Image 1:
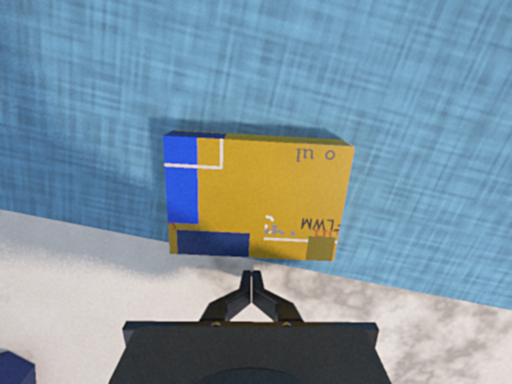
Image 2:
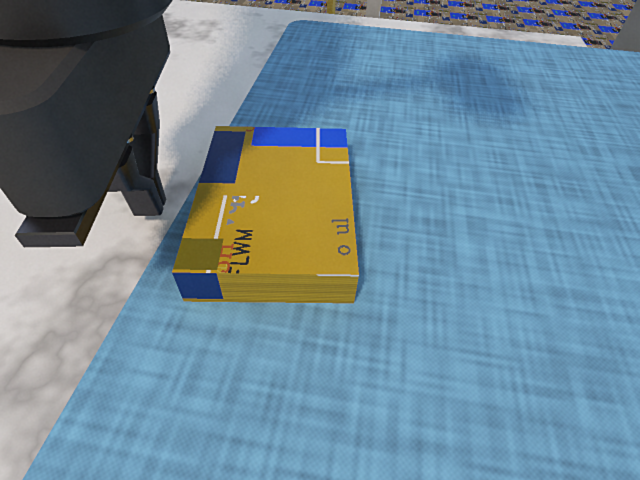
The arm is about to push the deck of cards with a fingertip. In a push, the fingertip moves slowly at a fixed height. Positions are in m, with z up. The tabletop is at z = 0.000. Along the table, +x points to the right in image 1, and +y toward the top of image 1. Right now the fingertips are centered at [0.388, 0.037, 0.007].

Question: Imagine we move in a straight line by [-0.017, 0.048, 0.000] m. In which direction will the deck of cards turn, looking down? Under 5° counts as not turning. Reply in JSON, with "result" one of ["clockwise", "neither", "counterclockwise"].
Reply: {"result": "clockwise"}

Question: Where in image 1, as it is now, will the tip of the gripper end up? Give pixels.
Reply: [223, 212]

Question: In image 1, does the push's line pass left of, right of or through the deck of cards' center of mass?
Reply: Left of it
